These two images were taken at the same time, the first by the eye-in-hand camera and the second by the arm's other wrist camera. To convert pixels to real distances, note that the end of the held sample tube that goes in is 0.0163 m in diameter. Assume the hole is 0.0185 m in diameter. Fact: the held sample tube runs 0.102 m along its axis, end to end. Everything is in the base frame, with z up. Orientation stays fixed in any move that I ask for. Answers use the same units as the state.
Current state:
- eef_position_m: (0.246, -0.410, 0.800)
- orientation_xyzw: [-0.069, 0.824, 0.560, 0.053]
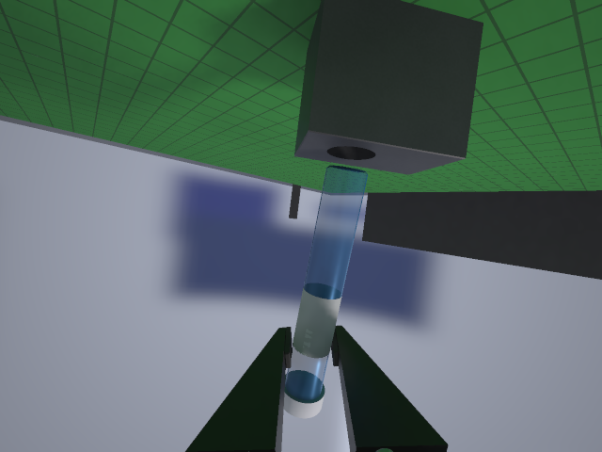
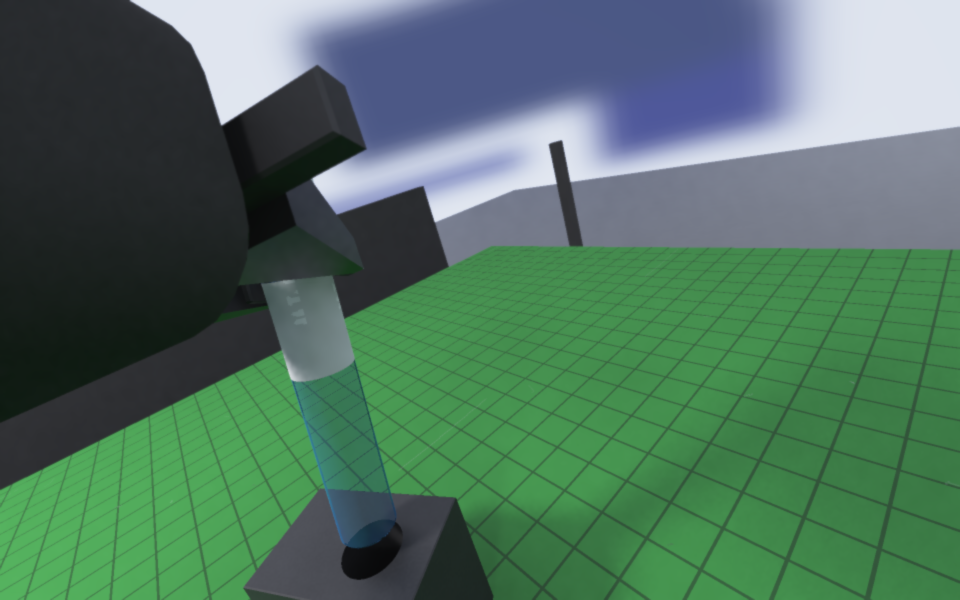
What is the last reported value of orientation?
[-0.069, 0.824, 0.560, 0.053]
